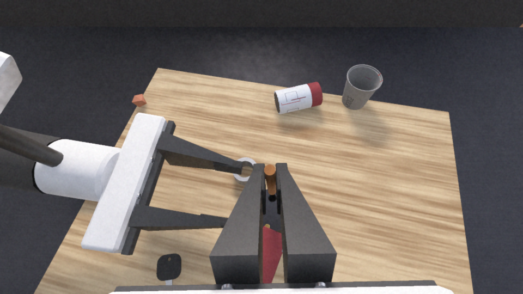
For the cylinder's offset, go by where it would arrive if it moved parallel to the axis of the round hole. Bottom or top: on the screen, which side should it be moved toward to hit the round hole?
top
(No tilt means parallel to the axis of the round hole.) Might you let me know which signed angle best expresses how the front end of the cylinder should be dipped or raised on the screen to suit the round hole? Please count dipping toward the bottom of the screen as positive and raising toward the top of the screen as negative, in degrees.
+3°
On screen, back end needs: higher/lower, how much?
Higher, 3°
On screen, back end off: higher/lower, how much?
Lower, 3°
